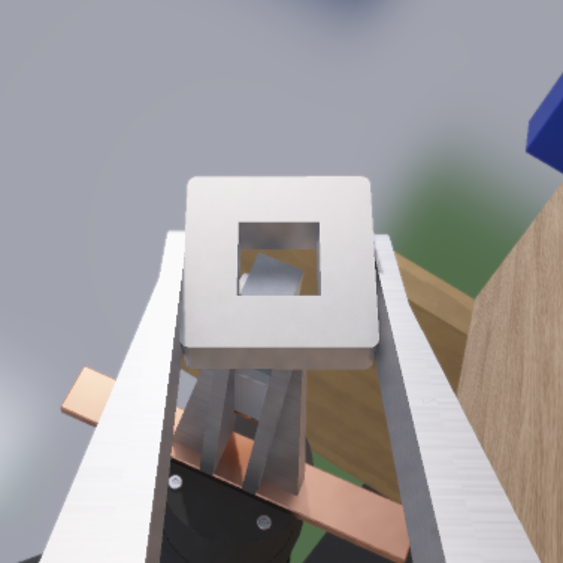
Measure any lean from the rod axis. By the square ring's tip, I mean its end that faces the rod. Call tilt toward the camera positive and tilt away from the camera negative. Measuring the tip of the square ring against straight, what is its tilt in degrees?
+5°
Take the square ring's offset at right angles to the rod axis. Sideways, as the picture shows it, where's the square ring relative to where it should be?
Too far right
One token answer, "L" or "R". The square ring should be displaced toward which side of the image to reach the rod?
L
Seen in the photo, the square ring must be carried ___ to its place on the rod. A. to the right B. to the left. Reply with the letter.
B
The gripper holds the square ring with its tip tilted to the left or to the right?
The tip is tilted to the right.
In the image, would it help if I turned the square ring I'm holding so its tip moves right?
No
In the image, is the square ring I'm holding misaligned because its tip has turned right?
Yes
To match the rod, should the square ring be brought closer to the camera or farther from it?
Farther
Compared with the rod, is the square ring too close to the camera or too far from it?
Too close
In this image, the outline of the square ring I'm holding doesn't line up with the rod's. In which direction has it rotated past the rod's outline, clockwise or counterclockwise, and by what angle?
Counterclockwise, 23°.
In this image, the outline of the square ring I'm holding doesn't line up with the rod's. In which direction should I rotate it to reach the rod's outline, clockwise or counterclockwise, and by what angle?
Clockwise, 23°.
